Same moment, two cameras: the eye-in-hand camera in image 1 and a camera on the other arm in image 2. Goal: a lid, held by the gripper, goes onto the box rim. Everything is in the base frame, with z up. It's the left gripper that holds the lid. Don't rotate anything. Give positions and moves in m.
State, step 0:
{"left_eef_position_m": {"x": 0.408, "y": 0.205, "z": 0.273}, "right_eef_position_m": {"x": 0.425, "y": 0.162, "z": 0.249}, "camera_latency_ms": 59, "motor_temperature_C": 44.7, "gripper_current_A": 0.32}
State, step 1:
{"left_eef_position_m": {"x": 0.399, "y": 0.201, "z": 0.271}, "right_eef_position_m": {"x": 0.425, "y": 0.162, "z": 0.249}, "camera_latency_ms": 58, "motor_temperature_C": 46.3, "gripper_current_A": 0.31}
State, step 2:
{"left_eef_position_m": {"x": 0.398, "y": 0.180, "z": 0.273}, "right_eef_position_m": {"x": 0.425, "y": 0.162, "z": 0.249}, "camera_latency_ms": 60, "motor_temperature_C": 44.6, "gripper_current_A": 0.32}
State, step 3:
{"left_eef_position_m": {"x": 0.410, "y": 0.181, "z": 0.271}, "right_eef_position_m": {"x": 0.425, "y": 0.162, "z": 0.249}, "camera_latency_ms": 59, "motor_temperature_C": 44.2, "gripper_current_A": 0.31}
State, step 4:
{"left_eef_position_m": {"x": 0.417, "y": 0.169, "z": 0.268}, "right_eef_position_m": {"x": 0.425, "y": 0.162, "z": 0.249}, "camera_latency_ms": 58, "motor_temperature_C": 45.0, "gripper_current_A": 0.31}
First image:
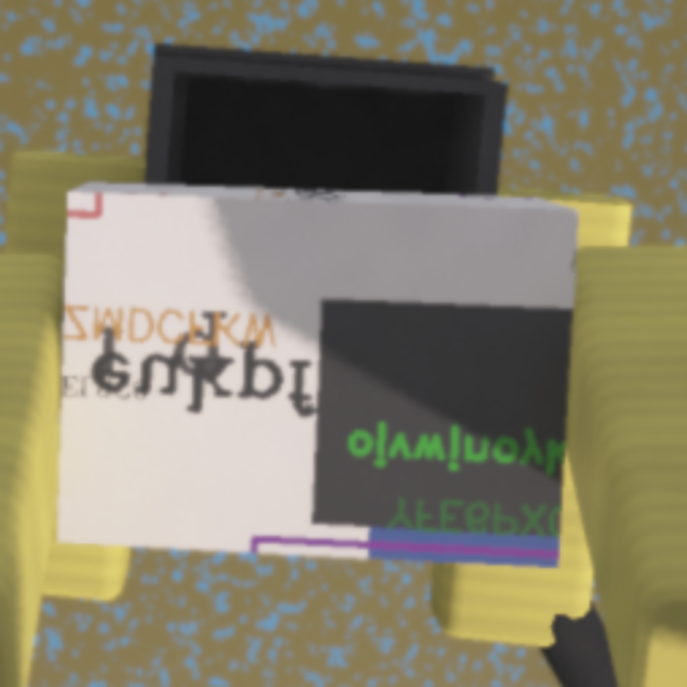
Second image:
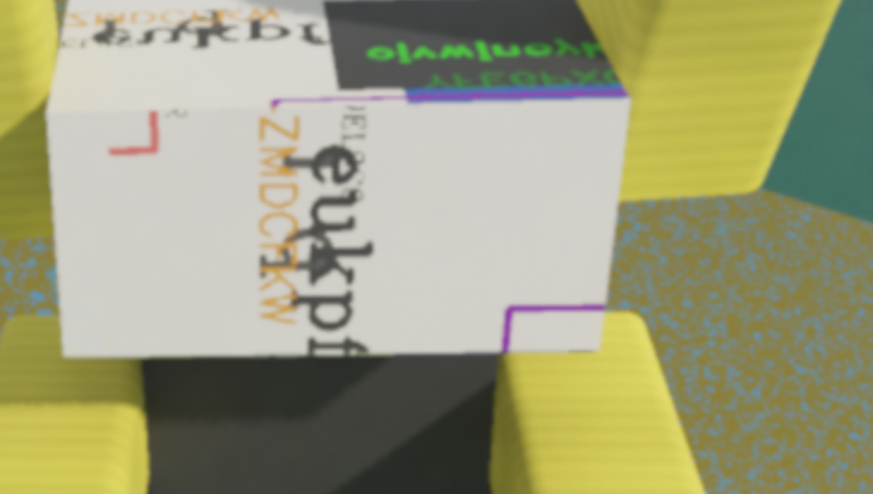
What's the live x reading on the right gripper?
0.425 m
